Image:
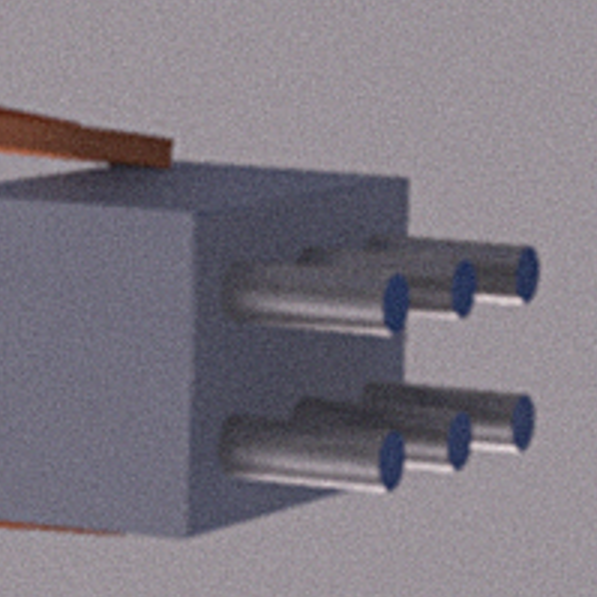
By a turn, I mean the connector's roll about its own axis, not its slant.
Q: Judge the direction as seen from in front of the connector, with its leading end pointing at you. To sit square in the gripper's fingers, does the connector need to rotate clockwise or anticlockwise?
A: Clockwise
